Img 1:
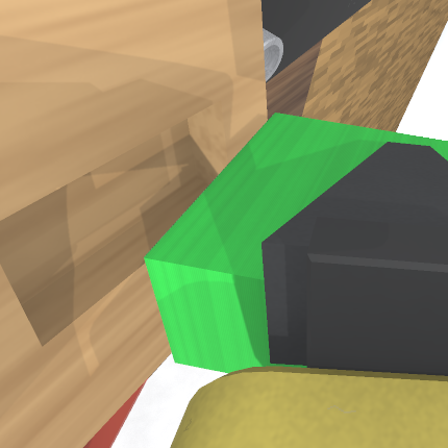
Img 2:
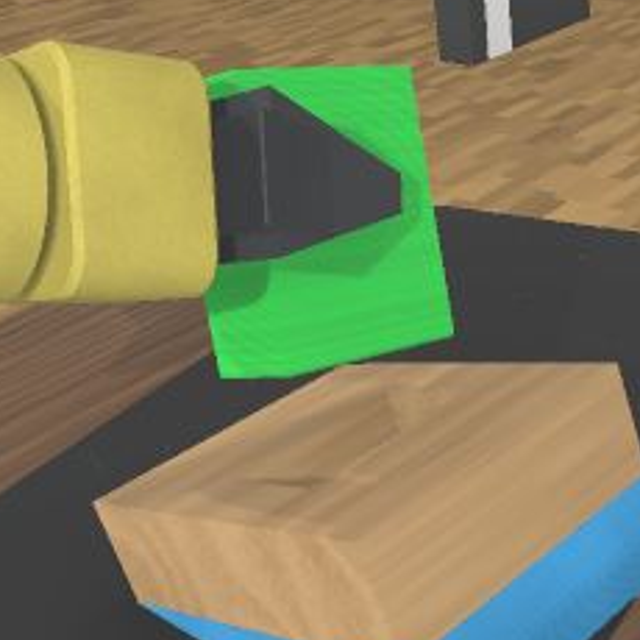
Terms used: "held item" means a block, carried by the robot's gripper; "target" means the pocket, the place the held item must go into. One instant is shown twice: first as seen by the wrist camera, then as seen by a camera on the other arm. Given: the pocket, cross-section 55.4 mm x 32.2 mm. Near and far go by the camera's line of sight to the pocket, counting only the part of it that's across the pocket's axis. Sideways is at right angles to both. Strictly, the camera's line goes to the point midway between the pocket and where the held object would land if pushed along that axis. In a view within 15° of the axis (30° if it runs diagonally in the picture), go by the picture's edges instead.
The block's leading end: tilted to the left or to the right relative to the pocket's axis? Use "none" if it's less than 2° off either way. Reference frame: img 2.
left
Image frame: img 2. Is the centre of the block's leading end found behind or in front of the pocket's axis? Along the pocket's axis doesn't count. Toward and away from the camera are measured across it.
behind
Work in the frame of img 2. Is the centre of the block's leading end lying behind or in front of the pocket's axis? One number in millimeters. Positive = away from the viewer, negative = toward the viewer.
3.1
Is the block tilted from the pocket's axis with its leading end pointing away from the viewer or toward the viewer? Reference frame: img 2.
toward
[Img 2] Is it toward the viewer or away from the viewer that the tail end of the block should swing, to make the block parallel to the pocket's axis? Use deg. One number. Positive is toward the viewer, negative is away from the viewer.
8
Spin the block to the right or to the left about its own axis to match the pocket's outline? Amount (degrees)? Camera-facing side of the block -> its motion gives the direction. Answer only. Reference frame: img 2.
0°
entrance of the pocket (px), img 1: (144, 206)
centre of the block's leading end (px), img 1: (229, 219)
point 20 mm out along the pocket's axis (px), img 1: (214, 234)
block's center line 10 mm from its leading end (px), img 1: (270, 226)
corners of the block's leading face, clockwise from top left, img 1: (272, 115), (278, 197), (173, 357), (143, 257)
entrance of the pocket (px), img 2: (350, 434)
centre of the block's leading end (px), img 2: (341, 357)
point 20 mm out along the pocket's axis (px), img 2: (325, 364)
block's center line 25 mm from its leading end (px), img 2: (323, 260)
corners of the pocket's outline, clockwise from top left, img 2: (232, 480), (385, 390), (464, 391), (308, 488)
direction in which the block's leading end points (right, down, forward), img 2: [0.15, 0.97, 0.19]
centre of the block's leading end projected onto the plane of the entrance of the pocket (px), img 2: (365, 425)
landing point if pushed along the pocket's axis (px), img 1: (163, 193)
